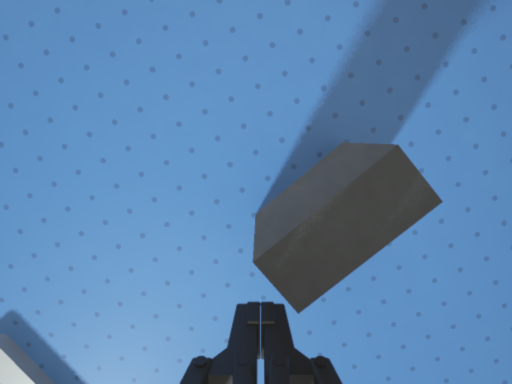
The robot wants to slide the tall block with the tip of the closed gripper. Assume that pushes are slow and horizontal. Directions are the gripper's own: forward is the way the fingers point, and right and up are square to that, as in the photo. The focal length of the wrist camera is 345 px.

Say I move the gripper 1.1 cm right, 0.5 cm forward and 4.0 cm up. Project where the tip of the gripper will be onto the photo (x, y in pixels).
[283, 235]

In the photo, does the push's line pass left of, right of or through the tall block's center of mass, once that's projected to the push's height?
Left of it

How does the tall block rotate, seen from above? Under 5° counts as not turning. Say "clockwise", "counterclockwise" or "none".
clockwise

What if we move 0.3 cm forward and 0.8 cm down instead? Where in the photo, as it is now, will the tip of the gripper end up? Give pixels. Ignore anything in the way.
[260, 328]

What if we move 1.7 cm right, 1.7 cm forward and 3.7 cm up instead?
[295, 231]
